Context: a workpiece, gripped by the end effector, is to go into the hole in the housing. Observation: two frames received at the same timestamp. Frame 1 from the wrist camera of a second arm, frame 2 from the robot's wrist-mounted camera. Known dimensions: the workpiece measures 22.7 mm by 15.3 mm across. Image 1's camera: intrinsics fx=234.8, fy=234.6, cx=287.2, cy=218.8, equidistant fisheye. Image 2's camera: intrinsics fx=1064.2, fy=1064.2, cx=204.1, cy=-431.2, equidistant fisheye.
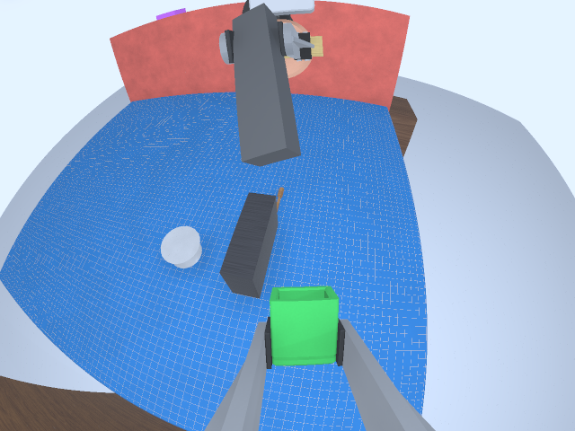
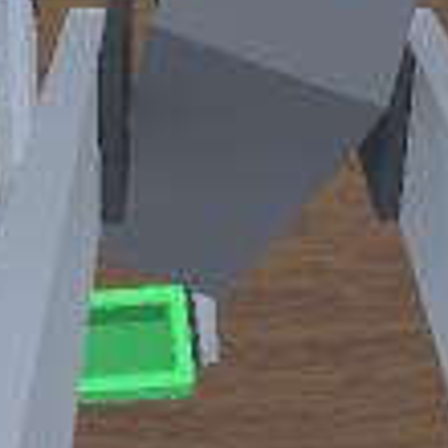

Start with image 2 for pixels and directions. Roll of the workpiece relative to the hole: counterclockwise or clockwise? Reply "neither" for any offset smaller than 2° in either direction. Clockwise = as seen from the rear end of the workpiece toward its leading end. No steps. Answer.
Clockwise
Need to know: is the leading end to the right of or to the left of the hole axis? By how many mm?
12.7 mm right
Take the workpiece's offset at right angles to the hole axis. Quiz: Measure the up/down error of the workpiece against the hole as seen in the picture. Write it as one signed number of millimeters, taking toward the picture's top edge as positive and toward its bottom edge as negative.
+9.8 mm
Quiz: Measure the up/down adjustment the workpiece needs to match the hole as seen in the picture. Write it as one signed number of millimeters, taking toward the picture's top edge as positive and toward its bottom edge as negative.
-9.8 mm
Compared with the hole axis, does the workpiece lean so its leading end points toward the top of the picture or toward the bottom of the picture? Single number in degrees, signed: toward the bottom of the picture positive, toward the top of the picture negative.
1
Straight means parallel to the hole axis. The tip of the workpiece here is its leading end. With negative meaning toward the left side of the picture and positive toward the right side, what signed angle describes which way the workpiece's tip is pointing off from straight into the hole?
-7°
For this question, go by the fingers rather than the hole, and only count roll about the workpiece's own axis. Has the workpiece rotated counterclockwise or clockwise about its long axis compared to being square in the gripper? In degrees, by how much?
20° clockwise
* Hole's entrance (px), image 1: (303, 293)
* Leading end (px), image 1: (271, 158)
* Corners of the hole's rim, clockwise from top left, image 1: (279, 289), (324, 287), (330, 297), (278, 298)
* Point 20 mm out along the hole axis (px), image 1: (302, 252)
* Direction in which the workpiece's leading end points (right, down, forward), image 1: [0.14, 0.99, -0.02]
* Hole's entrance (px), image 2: (117, 339)
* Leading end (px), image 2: (174, 240)
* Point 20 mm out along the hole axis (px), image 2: (112, 327)
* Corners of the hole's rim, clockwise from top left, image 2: (60, 308), (168, 301), (175, 369), (65, 376)
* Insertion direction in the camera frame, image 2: [-0.02, 0.76, 0.65]
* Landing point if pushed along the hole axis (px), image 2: (176, 300)
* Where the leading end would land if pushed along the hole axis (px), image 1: (274, 298)
